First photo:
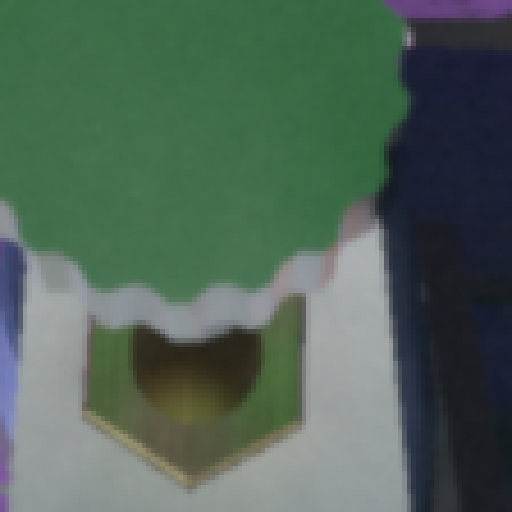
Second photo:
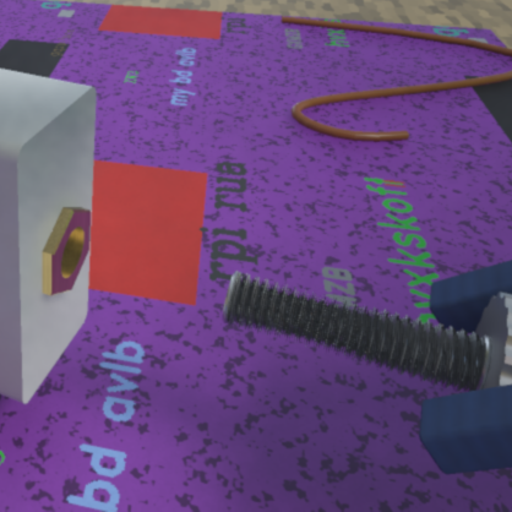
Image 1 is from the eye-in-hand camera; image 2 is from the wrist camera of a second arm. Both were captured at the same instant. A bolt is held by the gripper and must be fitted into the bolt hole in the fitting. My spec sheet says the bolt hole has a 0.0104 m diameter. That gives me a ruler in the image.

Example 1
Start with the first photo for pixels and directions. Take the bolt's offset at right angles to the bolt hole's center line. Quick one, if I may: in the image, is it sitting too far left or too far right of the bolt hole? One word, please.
left
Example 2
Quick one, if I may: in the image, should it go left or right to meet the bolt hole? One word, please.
right
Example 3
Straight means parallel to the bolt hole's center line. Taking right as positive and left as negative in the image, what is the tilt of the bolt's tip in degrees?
2°
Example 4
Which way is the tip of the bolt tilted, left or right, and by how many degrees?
Right, 2 degrees
